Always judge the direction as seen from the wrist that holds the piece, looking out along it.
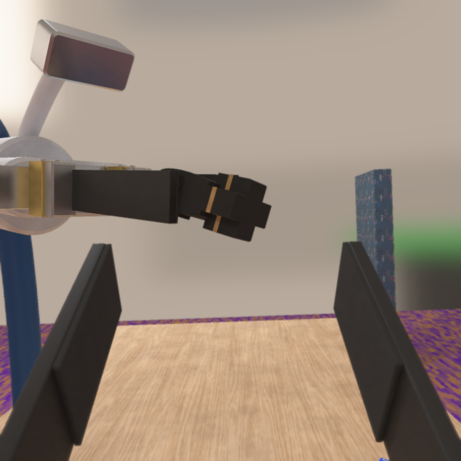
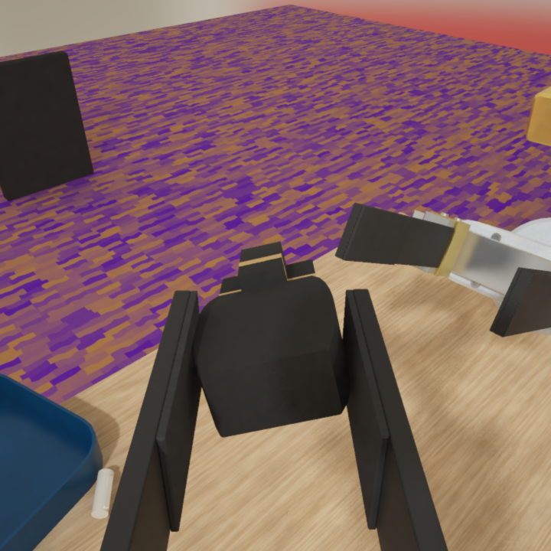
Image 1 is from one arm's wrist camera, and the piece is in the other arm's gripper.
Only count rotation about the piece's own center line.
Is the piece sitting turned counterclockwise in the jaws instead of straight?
yes

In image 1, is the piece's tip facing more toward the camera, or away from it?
toward

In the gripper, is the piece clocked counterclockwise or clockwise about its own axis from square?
counterclockwise
